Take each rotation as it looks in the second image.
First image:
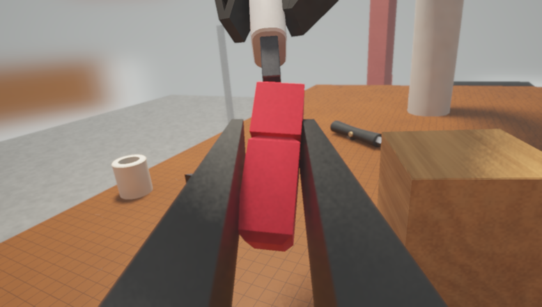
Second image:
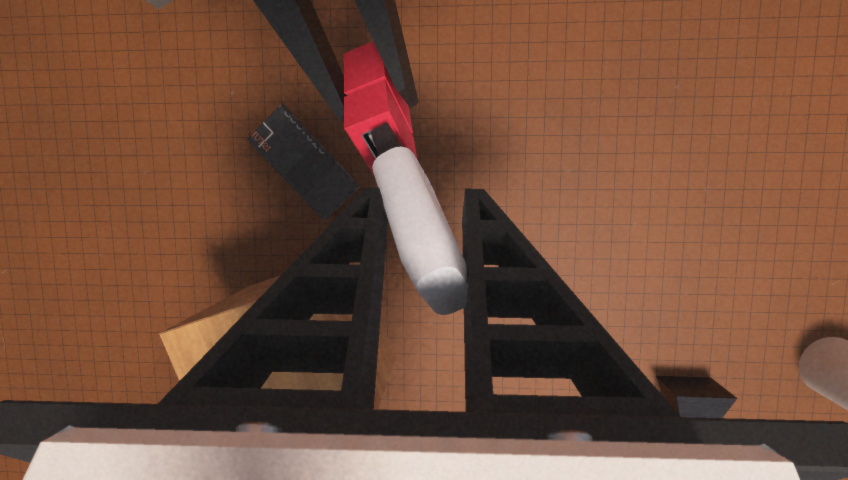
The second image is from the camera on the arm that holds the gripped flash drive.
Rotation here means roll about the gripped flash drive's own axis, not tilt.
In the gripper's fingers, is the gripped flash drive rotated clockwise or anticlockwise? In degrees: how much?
Anticlockwise, 24 degrees
